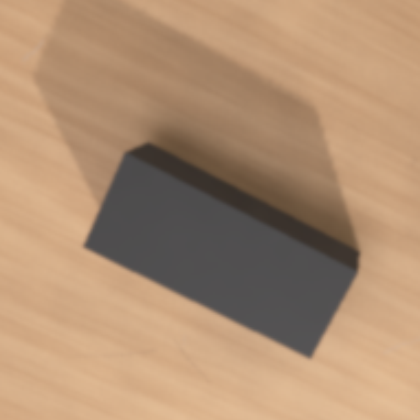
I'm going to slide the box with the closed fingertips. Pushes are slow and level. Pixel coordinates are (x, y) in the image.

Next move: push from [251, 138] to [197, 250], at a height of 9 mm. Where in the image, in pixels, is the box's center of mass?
[228, 249]

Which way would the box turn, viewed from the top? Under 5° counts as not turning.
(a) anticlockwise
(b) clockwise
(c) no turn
a
